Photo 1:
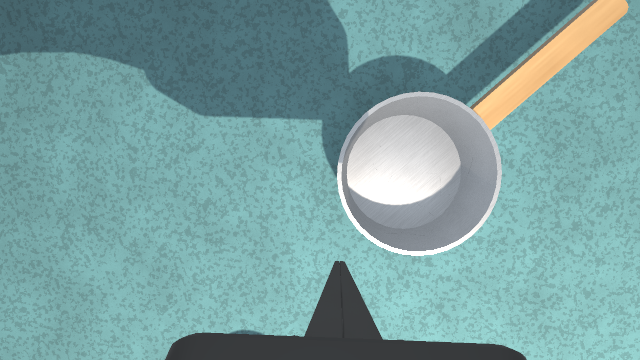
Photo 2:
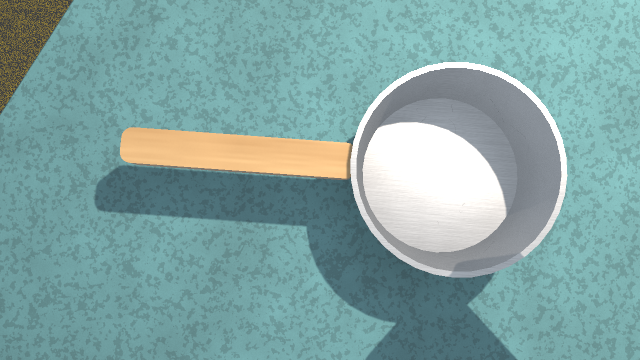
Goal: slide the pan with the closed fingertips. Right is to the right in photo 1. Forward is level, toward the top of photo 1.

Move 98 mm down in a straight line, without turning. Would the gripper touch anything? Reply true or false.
false
